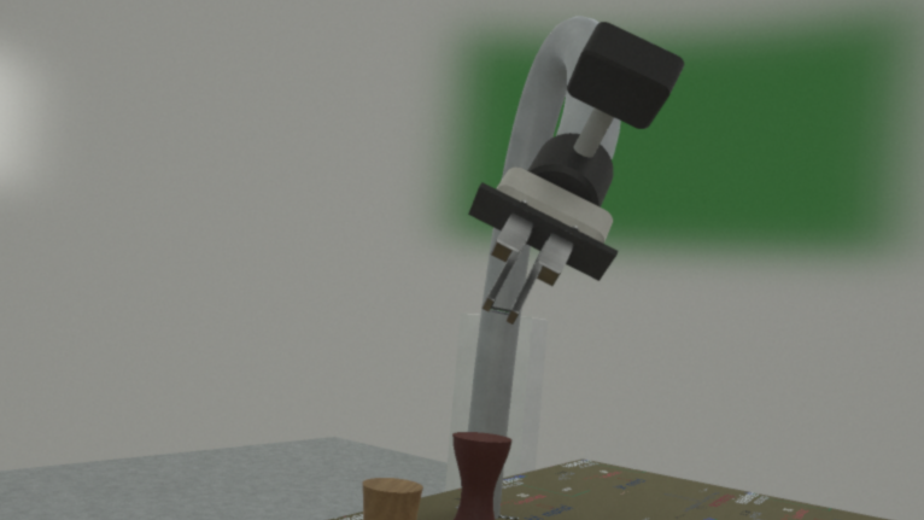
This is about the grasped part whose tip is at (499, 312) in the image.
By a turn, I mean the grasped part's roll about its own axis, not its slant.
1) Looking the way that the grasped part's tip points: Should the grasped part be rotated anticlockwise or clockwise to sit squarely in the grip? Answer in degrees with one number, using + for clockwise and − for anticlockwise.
-17
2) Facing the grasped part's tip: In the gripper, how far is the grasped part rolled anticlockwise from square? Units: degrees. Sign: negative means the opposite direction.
+17
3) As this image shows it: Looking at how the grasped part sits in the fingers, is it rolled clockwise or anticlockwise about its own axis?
anticlockwise
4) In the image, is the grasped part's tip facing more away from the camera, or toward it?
toward
